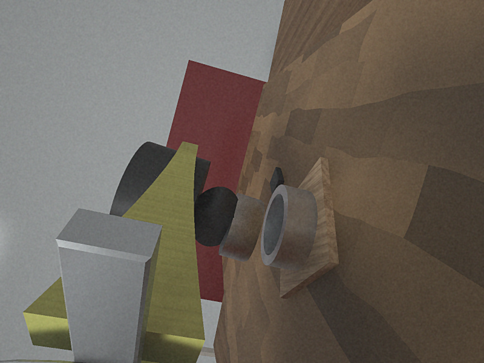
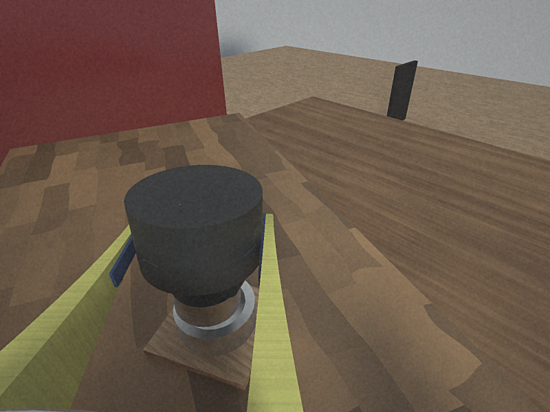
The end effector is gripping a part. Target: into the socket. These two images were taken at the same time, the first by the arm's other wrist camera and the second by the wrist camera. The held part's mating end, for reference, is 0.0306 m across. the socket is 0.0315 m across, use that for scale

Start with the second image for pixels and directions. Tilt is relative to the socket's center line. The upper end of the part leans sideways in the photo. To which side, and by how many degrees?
Right, 3.7°
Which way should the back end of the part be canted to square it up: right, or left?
It should be canted left.
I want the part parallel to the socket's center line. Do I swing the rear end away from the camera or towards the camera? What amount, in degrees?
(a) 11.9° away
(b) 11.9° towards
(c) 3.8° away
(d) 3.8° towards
d
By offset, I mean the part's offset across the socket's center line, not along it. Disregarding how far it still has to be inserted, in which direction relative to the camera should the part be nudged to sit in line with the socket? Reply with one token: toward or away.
away
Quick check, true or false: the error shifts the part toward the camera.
True
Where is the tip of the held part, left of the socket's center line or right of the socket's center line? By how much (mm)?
Left, 2.8 mm
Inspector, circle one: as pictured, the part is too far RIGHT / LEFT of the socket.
Left
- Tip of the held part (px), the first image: [254, 231]
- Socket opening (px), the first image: [272, 223]
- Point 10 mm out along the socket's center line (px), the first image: [254, 219]
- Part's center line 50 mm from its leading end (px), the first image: [153, 200]
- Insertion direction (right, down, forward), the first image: [0.96, 0.23, 0.14]
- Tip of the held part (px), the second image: [208, 301]
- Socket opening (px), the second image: [214, 302]
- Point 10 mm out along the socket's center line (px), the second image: [211, 289]
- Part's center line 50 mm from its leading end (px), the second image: [198, 212]
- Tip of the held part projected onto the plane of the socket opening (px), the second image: [211, 315]
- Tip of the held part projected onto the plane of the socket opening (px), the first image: [273, 235]
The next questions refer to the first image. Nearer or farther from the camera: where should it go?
farther
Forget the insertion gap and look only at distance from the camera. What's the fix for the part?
Move it away from the camera.
